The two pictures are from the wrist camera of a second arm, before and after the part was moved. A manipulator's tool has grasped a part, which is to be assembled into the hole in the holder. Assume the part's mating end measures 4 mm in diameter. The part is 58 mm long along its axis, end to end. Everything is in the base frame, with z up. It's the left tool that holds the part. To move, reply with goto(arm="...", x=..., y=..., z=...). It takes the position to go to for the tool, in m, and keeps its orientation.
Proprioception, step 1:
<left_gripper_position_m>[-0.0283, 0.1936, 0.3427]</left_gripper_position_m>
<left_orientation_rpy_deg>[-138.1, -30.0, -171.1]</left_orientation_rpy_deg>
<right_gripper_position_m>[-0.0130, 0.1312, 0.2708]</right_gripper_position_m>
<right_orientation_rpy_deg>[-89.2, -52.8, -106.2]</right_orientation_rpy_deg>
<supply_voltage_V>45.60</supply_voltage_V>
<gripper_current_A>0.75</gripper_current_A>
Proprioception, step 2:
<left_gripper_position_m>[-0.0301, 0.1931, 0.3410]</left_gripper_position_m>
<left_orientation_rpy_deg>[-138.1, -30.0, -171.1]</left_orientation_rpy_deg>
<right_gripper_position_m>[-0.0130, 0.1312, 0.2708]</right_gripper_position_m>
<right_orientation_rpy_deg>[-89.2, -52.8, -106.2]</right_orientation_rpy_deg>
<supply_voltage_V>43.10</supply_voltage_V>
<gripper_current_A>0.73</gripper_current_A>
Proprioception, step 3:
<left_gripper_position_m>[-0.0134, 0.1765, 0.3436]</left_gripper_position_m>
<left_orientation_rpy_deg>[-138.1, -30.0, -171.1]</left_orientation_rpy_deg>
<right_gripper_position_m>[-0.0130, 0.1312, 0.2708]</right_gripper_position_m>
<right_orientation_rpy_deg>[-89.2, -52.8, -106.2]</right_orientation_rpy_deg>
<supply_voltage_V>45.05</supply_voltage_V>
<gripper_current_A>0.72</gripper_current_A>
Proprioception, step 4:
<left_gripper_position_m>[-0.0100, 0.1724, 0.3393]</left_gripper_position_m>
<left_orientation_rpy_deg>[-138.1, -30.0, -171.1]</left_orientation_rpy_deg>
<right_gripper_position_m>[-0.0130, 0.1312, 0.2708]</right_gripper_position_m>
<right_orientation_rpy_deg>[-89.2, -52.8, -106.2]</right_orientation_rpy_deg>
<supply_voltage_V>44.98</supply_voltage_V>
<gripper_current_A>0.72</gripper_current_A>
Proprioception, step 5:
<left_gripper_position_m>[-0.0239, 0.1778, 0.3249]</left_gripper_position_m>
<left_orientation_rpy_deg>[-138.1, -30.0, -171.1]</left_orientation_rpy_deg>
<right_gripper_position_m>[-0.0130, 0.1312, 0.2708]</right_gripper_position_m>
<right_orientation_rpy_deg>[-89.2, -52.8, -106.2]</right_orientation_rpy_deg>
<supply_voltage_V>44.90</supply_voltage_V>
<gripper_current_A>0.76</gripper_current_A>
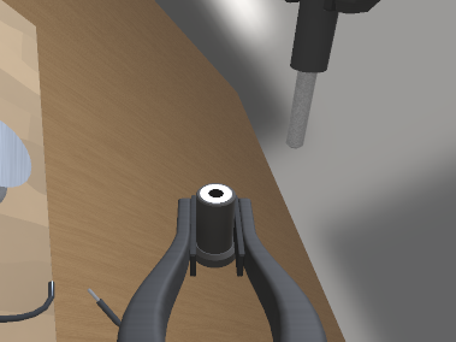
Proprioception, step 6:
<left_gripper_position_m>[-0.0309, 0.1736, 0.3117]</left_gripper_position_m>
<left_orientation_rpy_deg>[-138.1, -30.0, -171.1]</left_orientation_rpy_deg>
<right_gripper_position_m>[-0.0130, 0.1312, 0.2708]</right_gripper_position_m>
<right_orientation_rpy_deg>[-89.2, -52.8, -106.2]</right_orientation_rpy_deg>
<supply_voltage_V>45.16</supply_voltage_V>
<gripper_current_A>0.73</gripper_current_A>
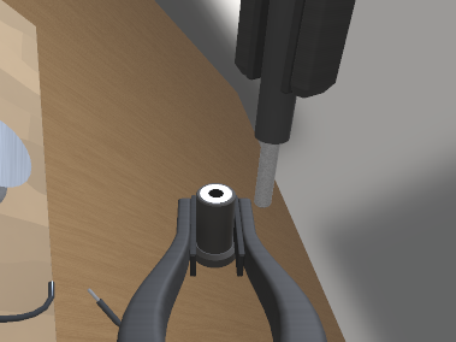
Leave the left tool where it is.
goto(arm="left", x=-0.0309, y=0.1736, z=0.3117)
